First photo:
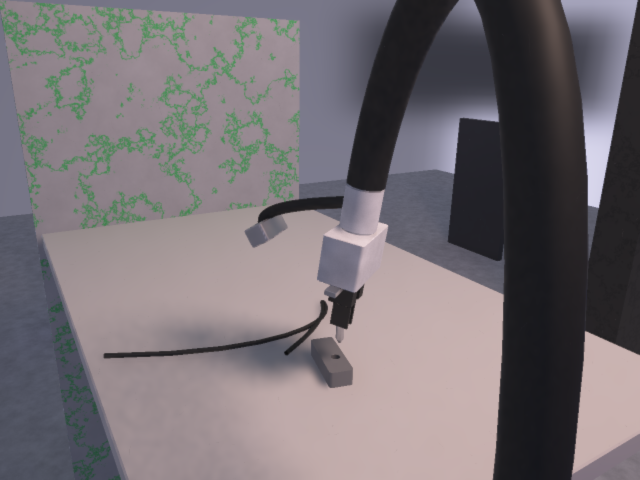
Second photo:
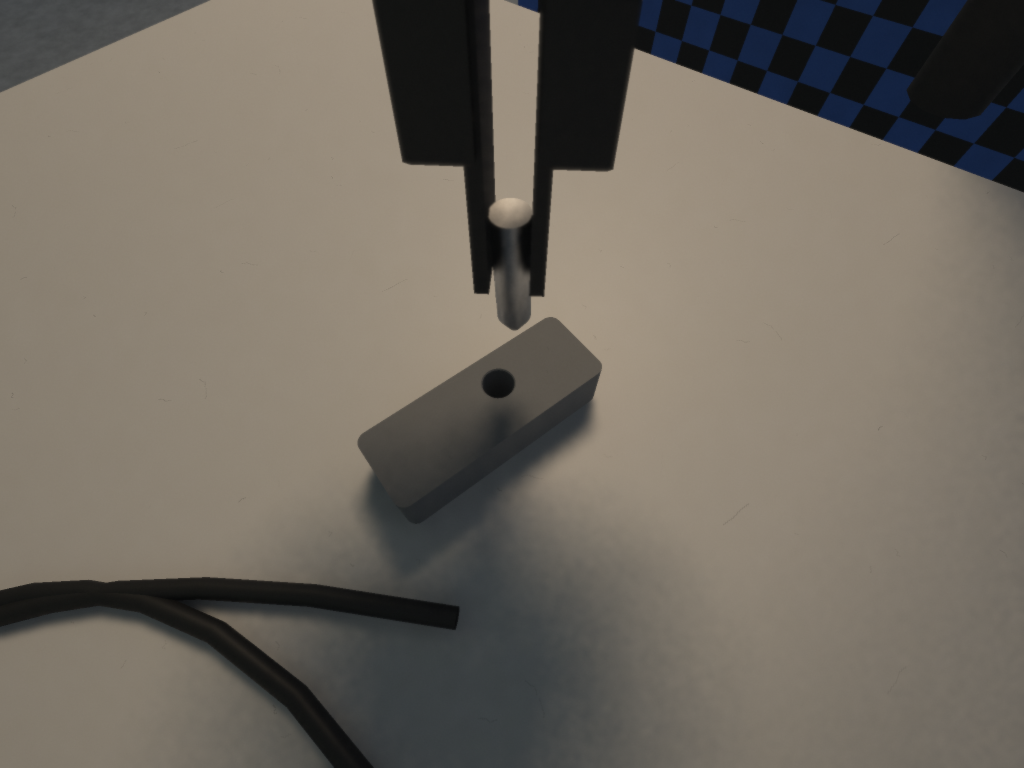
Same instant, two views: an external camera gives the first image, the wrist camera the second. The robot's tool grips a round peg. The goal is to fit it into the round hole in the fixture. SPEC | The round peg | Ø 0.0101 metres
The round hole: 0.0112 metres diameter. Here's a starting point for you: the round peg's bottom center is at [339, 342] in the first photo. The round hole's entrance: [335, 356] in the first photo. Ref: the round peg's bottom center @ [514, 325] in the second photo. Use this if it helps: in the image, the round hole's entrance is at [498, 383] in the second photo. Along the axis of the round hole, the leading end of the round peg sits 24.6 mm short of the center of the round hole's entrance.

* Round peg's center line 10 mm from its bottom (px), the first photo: [339, 334]
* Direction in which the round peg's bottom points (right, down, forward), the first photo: [-0.02, 0.96, 0.29]
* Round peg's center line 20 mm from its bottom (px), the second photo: [512, 281]
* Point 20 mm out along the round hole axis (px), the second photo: [496, 351]
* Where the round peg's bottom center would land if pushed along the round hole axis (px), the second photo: [514, 367]
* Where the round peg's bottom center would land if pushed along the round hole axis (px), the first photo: [339, 360]
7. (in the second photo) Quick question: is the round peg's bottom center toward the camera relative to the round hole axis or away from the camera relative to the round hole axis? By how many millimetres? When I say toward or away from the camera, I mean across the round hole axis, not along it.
6.4 mm away
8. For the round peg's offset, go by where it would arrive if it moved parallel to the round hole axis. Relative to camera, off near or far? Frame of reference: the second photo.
Far
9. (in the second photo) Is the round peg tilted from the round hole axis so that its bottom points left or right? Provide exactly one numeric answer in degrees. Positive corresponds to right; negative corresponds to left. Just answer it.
1
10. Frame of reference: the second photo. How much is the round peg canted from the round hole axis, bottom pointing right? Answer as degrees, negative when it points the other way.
1
